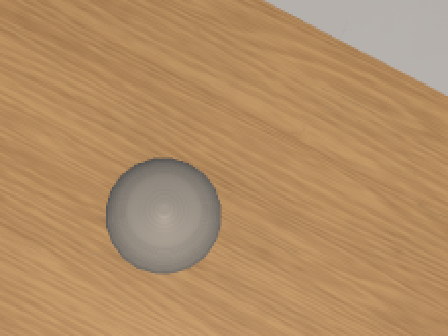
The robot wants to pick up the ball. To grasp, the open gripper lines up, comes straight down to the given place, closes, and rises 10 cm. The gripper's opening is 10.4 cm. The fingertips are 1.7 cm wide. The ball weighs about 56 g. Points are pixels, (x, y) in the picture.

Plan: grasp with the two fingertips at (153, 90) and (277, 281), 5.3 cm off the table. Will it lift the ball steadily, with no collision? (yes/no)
no
